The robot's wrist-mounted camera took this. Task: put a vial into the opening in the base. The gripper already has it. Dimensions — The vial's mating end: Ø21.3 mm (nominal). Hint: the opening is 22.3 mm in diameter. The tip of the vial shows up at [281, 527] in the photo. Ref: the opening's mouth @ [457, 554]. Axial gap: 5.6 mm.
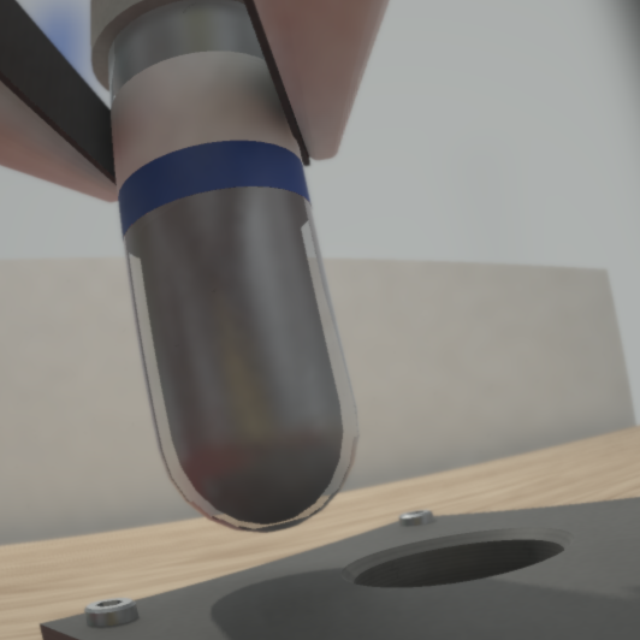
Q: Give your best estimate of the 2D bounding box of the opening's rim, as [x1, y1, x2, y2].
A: [352, 530, 563, 584]

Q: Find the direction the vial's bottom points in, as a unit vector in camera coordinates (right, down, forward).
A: [0.23, 0.97, -0.12]

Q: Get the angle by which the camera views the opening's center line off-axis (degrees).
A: 78

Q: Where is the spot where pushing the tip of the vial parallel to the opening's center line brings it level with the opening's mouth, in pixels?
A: [289, 579]

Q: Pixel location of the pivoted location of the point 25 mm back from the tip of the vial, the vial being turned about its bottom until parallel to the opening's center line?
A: [248, 294]

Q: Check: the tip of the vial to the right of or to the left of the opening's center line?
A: left
